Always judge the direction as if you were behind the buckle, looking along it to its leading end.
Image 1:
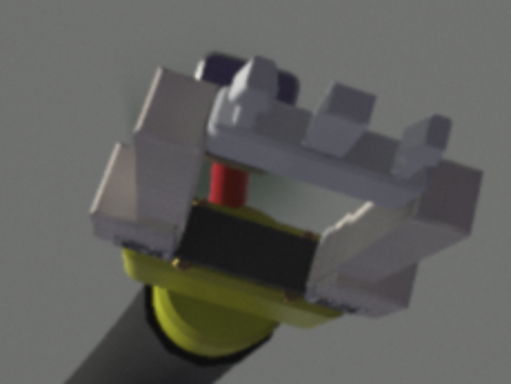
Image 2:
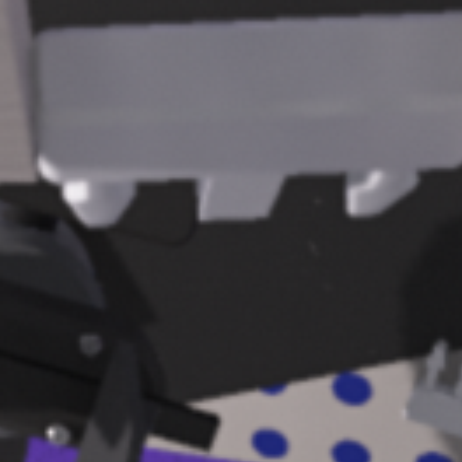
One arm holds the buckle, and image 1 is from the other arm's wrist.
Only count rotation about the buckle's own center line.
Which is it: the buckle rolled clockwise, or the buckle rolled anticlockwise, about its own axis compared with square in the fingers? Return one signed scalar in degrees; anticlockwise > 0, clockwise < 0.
0
